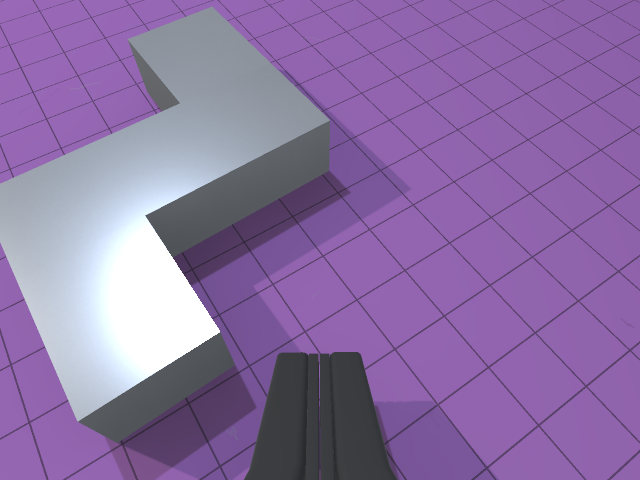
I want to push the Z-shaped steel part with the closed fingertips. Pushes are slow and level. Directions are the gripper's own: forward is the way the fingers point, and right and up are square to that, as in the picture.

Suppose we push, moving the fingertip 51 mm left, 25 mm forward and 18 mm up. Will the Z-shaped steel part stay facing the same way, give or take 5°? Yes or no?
No

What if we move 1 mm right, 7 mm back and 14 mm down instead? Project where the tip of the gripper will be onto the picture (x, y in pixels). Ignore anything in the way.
[323, 462]

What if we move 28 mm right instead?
[453, 382]
